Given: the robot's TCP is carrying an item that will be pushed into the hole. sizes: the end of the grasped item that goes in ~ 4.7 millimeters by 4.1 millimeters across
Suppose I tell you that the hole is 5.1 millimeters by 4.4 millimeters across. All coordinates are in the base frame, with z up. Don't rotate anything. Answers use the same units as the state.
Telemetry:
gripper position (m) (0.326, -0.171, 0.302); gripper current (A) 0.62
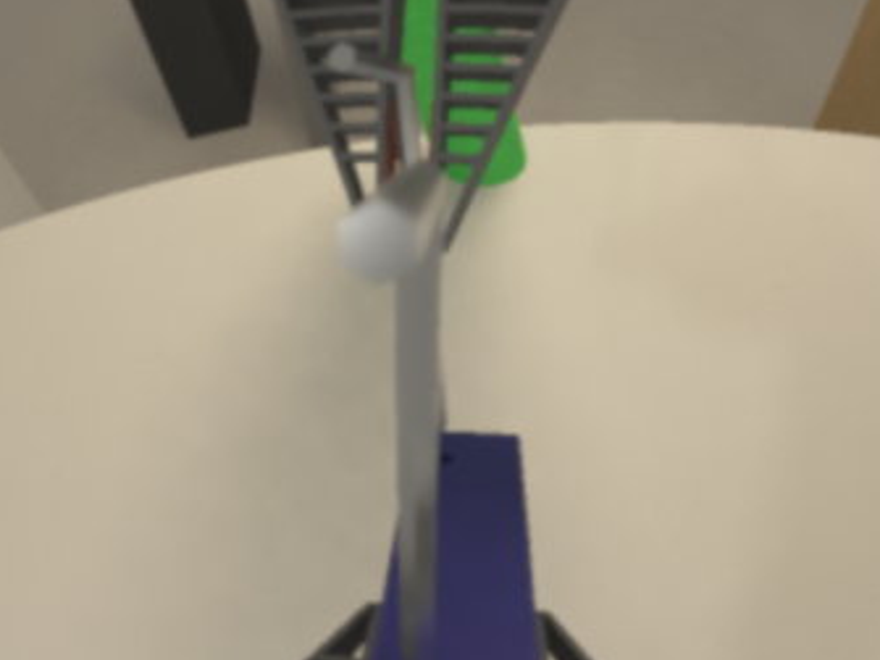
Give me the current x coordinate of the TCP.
0.326
